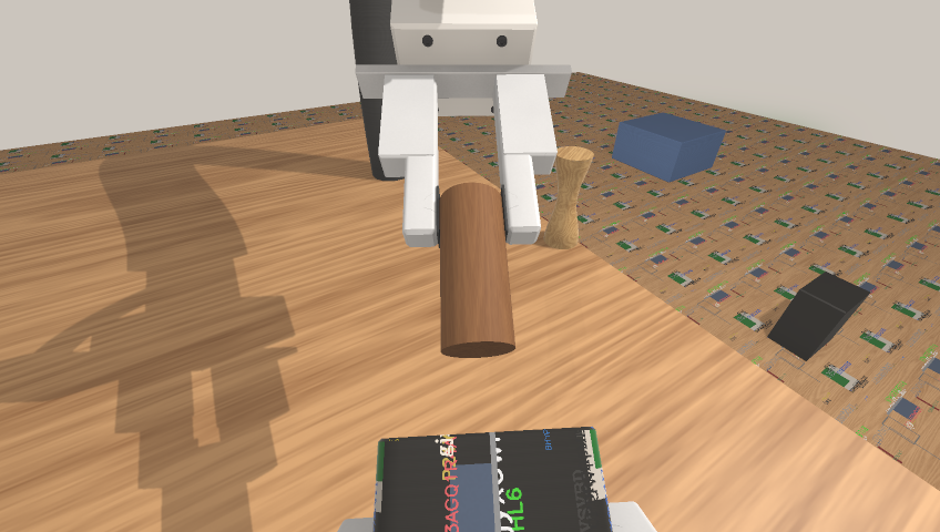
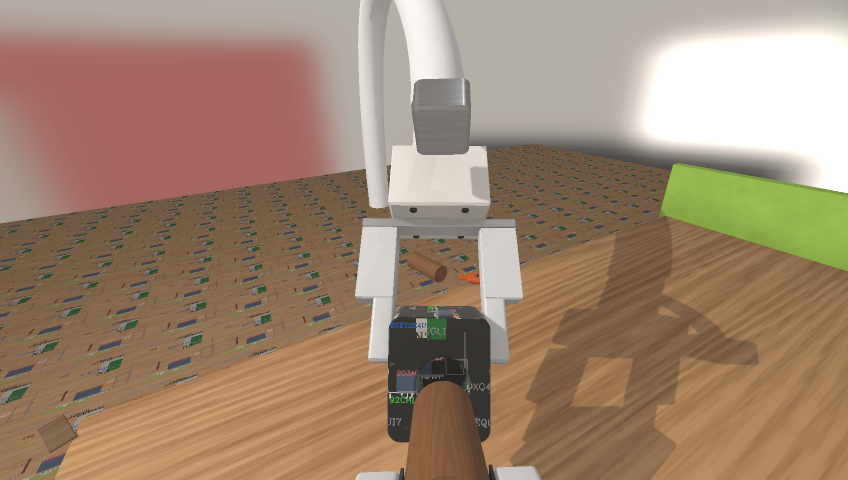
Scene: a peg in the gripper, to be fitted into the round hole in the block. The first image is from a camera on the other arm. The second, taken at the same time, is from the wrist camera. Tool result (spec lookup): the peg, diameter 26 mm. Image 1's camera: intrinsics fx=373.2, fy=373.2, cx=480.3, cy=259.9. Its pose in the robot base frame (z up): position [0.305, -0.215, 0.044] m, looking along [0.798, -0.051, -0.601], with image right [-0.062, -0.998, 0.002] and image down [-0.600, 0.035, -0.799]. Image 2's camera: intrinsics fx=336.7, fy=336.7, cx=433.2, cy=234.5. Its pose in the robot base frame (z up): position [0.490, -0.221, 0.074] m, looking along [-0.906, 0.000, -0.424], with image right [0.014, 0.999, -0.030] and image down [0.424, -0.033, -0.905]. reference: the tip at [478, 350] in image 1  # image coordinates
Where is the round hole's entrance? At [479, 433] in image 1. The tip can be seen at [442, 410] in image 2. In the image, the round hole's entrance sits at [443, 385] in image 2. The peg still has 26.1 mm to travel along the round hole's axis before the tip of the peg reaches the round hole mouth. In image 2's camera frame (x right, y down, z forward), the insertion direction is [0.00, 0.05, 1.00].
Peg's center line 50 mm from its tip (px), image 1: [471, 226]
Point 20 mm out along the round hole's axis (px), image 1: [476, 368]
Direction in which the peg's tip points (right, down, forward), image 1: [0.05, 0.90, -0.43]
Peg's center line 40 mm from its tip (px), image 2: [446, 471]
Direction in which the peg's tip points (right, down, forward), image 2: [0.00, 0.04, 1.00]
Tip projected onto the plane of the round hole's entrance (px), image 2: [441, 387]
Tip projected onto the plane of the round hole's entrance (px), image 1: [482, 433]
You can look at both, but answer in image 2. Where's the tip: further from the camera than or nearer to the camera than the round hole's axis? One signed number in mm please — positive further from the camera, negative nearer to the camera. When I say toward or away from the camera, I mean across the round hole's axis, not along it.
0
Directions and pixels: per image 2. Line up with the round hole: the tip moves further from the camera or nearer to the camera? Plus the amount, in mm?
0 mm
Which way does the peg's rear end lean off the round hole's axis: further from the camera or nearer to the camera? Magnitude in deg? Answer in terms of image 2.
Further, 1°
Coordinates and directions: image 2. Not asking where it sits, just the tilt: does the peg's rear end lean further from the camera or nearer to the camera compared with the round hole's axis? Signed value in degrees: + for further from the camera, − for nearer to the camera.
1
